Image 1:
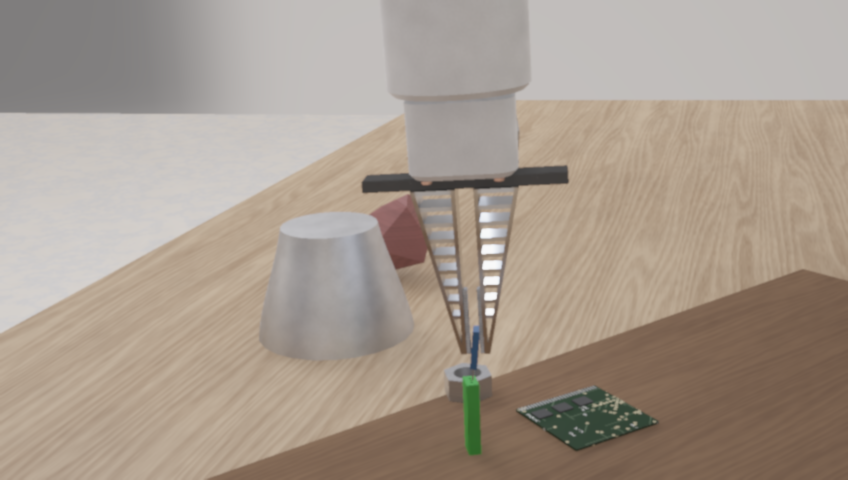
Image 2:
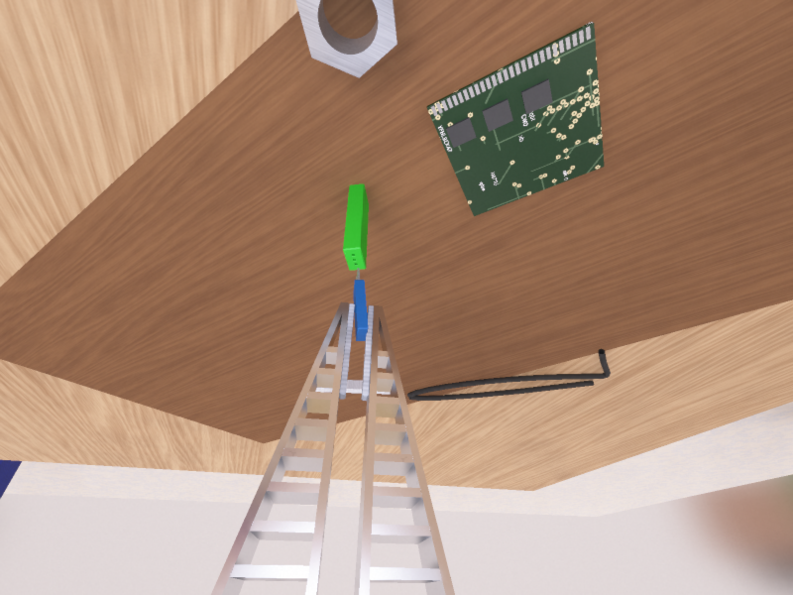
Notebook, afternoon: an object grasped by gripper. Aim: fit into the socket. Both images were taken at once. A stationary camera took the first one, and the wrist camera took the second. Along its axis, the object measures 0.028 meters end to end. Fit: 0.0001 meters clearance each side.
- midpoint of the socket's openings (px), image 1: [470, 380]
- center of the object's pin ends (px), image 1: [473, 378]
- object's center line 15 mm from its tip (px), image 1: [474, 351]
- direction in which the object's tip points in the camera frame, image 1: [-0.05, 0.94, 0.33]
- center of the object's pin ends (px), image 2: [357, 272]
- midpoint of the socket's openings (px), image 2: [354, 259]
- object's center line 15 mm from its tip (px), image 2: [359, 305]
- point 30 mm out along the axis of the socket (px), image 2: [350, 325]
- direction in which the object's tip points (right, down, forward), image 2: [-0.11, -0.81, 0.58]
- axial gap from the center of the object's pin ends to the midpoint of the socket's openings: 0.0030 m
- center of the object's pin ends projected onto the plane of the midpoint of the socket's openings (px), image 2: [358, 266]
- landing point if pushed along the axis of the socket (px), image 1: [473, 383]
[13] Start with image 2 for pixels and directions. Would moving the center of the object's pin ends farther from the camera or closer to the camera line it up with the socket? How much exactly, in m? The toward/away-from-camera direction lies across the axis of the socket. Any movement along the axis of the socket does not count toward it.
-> 0.0037 m closer
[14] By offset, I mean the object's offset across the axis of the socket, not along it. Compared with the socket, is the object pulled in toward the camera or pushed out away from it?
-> Pushed out
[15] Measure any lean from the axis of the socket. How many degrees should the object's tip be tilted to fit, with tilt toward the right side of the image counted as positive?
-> 5.7°
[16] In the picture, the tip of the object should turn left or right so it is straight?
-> right
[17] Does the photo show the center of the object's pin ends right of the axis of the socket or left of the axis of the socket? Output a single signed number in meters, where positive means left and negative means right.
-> -0.0014
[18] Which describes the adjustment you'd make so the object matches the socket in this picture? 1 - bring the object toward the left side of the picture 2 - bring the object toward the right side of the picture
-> 1
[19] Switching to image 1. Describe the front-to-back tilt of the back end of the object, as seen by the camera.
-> Leaning toward the camera
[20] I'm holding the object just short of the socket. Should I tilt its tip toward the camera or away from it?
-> Toward the camera.
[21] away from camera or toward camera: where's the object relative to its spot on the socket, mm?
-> toward camera, 3.8 mm
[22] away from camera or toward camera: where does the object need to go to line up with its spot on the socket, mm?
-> away from camera, 3.8 mm
